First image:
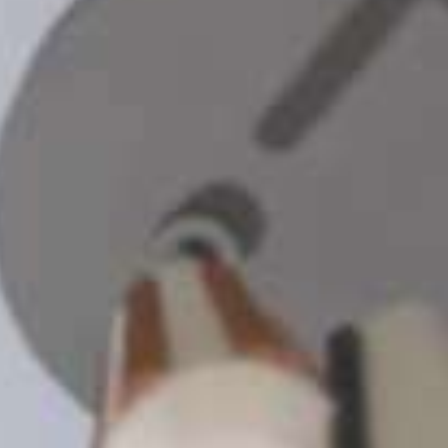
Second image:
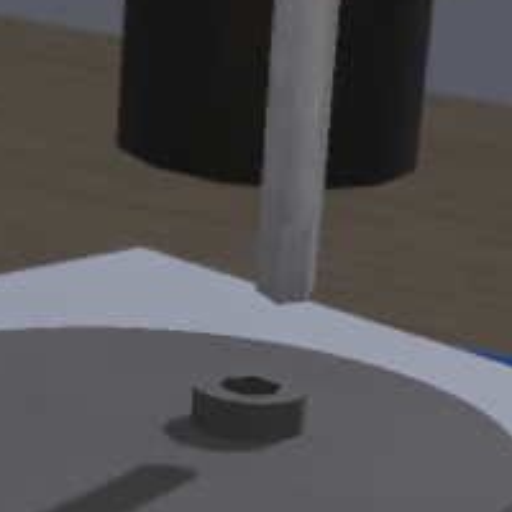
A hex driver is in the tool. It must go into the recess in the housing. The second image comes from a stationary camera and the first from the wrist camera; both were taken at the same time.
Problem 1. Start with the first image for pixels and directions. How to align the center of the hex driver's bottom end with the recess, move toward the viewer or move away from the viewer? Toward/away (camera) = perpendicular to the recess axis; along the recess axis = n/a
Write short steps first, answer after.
The first image: tip at [174, 272], recess at [195, 259]
The second image: tip at [284, 290], recess at [250, 385]
Let g be the gap along the axis, d the offset away from the first image's camera, and s the offset to the right in the first image
s ≈ -2.6 mm
In the first image it looks 2.0 mm out along the axis: 0.39 g + 0.92 d + 0.01 s = 2.0
In the second image it looks 10.1 mm out along the axis: 0.95 g + 0.3 d - 0.02 s = 10.1
Solving: g = 11.4 mm, d = -2.6 mm
Answer: Away

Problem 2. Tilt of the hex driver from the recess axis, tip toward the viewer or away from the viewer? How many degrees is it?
Away, 19 degrees

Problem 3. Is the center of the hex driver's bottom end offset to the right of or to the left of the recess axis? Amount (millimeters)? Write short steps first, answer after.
Tip at [174, 272], recess at [195, 259]
Gap along the axis ≈ 11.3 mm
Pushed straight in, it lands at [178, 239]
Its miss has a component of 19.3 px to the left
Scale that way ≈ 7.37 px/mm
Offset = 19.3 / 7.37 = 2.6 mm
Answer: Left, 2.6 mm

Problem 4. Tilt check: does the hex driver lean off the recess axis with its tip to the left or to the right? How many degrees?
Left, 2 degrees
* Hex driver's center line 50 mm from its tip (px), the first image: [184, 312]
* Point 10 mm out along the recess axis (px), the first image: [192, 289]
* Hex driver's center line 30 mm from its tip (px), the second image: [304, 33]
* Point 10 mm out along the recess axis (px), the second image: [257, 294]
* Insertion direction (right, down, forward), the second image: [-0.08, 0.91, 0.40]
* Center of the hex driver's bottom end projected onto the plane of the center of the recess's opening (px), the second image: [276, 394]
